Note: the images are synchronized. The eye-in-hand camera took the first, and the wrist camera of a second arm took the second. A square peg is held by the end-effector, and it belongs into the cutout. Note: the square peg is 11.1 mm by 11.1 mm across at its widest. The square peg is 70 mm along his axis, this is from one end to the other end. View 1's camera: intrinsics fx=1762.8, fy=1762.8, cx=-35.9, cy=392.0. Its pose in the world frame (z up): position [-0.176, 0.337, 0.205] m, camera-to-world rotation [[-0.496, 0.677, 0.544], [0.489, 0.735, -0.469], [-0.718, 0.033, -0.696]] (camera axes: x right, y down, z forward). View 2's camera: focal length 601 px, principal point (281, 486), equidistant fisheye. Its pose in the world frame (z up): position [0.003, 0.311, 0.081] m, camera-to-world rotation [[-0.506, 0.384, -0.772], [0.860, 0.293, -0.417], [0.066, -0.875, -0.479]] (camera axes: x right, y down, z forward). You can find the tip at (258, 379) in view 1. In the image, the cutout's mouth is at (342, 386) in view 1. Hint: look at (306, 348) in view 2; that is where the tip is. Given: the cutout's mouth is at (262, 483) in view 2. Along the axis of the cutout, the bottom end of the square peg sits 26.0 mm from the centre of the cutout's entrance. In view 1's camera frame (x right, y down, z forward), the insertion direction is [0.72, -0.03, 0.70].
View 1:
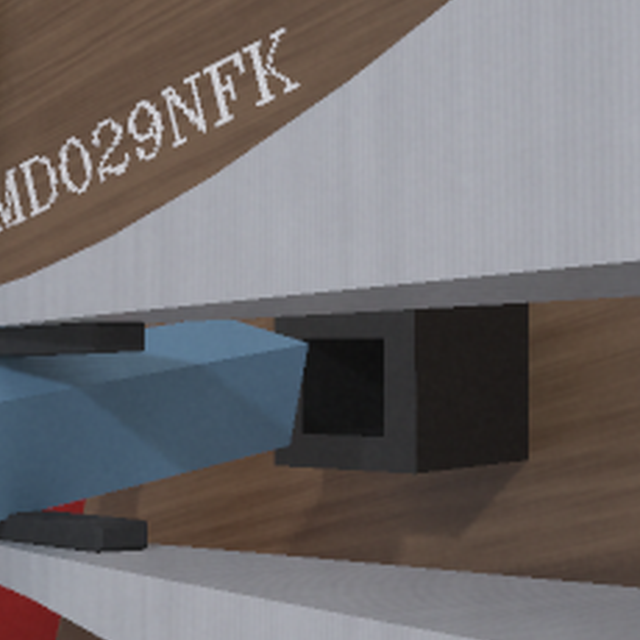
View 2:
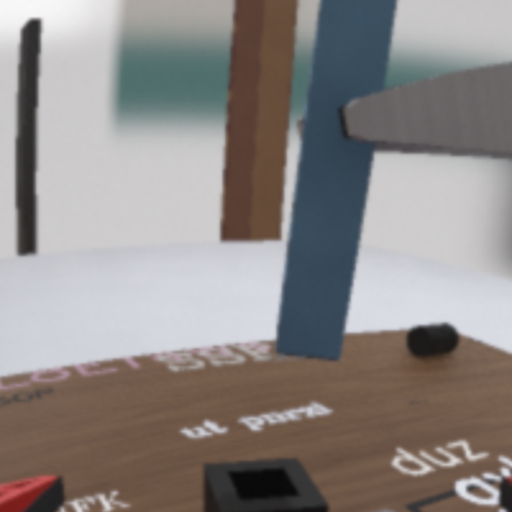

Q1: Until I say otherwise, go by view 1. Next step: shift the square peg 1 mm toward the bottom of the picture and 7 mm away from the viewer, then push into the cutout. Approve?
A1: Not yet. Swing the square peg's back end 5° toward the top of the picture, pivoting on its tip. Twist it 16° anticlockwise, as seen from its back end. Then make that move, and slide it straight in.
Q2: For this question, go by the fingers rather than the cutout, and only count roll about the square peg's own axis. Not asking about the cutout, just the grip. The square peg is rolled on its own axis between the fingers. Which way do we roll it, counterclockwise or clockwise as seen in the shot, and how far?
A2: Counterclockwise, 17°
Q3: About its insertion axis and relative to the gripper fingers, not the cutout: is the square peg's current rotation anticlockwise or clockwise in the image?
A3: clockwise
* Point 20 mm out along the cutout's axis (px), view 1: (239, 392)
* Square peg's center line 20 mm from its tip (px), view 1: (141, 403)
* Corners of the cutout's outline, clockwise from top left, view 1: (301, 338), (384, 337), (384, 437), (301, 433)
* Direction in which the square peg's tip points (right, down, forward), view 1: [0.69, -0.12, 0.71]
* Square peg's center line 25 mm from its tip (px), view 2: (326, 210)
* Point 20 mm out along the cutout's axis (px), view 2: (268, 383)
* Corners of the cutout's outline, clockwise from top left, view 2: (227, 471), (283, 467), (300, 495), (239, 500)
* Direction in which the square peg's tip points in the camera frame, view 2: [-0.12, 0.83, 0.55]
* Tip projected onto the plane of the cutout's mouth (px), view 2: (295, 476)
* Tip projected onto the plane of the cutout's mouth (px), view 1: (393, 373)
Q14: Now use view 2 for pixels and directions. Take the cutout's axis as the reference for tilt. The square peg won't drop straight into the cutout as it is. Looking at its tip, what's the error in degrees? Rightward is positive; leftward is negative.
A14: -3°
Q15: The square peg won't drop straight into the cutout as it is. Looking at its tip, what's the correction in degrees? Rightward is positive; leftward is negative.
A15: +3°
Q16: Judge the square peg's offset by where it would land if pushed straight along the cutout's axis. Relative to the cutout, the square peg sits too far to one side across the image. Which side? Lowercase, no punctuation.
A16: right
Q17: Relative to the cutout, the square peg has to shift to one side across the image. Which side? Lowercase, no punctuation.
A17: left
